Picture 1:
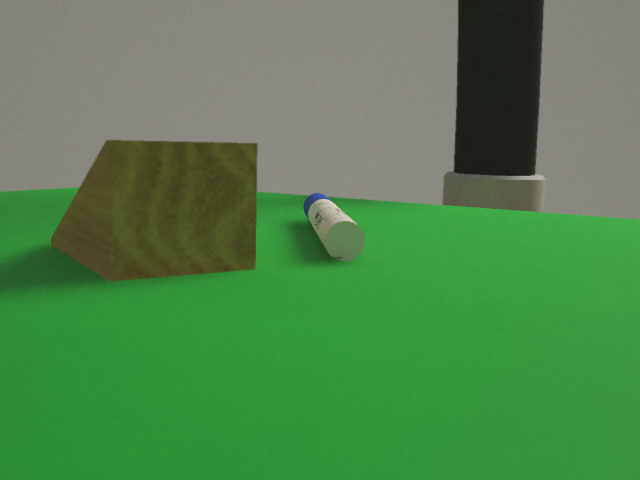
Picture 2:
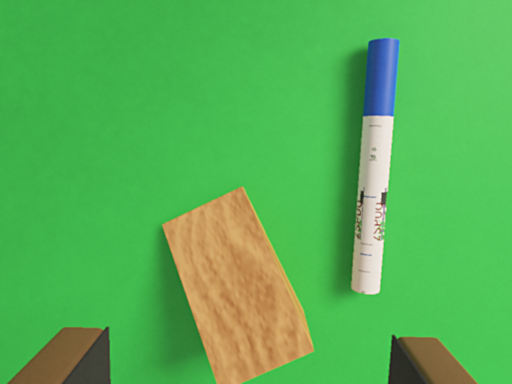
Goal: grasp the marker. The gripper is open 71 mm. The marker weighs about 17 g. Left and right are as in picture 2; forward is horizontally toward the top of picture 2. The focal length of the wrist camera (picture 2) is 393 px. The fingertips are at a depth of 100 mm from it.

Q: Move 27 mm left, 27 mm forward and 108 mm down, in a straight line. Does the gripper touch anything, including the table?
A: No.

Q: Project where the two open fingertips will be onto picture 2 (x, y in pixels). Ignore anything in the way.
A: (133, 189) and (270, 193)

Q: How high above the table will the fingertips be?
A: 29 mm

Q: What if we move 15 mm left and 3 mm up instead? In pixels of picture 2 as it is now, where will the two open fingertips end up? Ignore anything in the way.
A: (45, 362) and (332, 370)

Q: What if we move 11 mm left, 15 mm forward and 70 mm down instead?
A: (143, 231) and (310, 236)

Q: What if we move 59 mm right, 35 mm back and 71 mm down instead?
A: (304, 339) and (463, 343)
